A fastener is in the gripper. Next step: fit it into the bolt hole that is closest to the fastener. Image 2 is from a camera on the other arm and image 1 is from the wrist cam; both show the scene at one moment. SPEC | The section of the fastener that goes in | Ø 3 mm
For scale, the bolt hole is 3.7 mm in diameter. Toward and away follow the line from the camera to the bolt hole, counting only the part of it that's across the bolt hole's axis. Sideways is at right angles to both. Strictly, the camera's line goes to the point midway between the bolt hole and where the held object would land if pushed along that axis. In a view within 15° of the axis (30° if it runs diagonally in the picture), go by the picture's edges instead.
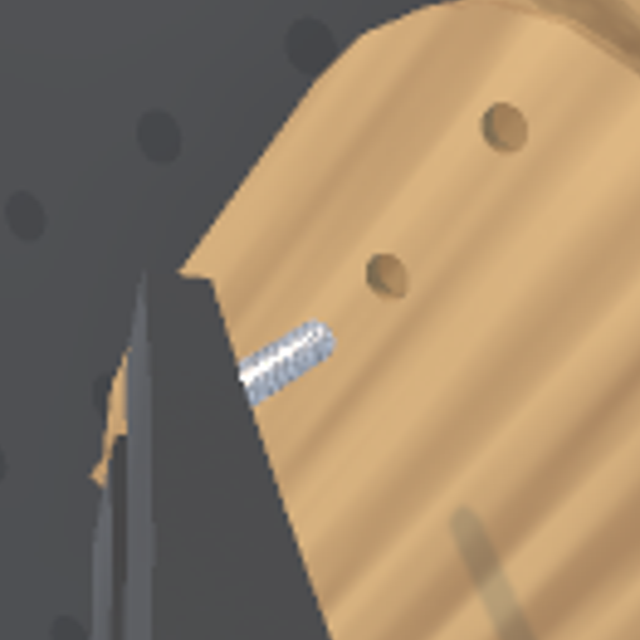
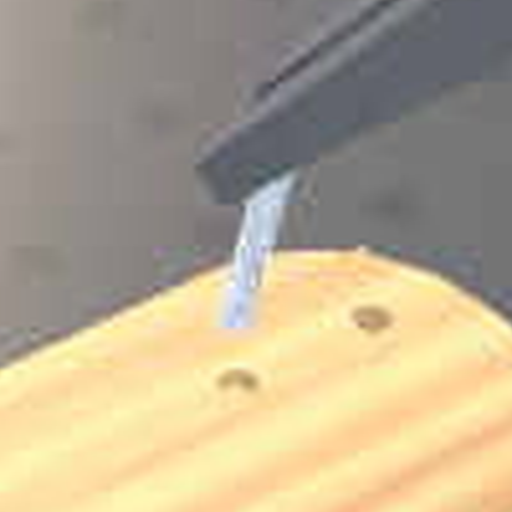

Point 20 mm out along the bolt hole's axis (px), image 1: (240, 358)
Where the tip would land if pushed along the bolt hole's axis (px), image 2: (222, 398)
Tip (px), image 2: (232, 323)
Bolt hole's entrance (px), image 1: (387, 277)
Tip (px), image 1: (317, 339)
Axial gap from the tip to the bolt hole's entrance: 8.5 mm
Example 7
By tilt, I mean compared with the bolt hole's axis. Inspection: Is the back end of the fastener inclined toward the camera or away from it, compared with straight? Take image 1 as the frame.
The back end is inclined 6° toward the camera.
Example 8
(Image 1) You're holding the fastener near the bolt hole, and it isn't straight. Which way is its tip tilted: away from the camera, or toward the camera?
away
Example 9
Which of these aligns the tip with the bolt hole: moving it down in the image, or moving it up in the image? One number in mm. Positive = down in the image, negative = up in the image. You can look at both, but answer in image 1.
-1.4
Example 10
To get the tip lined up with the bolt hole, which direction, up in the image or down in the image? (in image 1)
Up
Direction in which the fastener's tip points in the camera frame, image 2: [-0.14, 0.64, 0.76]
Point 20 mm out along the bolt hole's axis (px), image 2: (266, 203)
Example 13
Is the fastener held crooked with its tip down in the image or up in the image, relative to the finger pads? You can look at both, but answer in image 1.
Down
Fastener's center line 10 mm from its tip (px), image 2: (259, 231)
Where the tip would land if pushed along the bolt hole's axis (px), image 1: (375, 306)
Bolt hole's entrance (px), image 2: (239, 383)
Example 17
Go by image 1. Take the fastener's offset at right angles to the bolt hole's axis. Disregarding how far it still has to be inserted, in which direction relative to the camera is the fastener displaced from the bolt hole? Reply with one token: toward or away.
away
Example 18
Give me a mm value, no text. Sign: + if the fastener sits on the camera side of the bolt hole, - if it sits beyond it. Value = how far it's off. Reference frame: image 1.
-2.2
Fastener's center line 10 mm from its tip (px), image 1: (253, 380)
